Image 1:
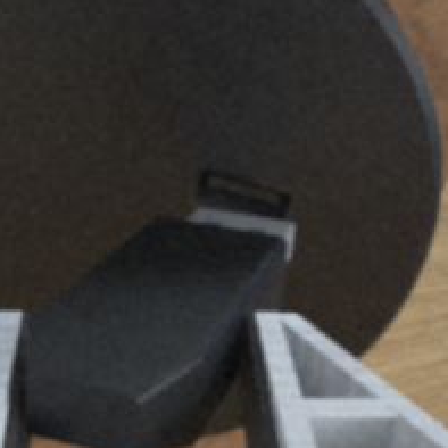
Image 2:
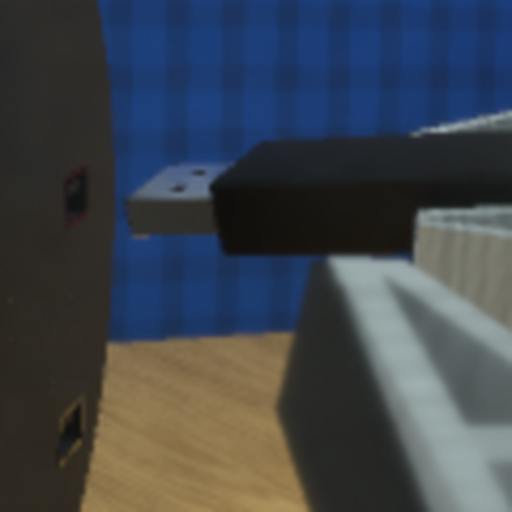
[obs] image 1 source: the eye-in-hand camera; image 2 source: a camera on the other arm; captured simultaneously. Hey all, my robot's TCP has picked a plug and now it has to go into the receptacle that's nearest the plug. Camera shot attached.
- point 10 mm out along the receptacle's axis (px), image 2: (159, 199)
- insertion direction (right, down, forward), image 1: [0.05, -0.57, 0.82]
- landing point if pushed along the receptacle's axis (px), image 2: (76, 197)
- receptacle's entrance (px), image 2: (76, 196)
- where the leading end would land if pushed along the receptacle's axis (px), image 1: (242, 199)

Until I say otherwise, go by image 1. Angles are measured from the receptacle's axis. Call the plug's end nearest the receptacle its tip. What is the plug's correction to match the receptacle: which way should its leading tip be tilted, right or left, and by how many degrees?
Left, 15.7 degrees

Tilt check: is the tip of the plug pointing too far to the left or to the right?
right
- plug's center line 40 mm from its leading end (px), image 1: (125, 365)
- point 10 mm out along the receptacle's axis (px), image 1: (244, 236)
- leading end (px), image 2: (149, 200)

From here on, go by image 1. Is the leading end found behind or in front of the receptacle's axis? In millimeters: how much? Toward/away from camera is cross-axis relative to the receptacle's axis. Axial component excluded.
0 mm
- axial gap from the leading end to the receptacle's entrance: 9 mm
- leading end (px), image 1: (244, 232)

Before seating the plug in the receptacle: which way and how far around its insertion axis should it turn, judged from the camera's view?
clockwise 14.2°

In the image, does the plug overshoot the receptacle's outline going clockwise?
No.
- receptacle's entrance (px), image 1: (242, 198)

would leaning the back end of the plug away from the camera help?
yes

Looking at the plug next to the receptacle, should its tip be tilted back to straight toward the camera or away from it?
Its tip should be tilted back toward the camera.
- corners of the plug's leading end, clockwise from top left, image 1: (199, 207), (295, 222), (291, 258), (196, 241)
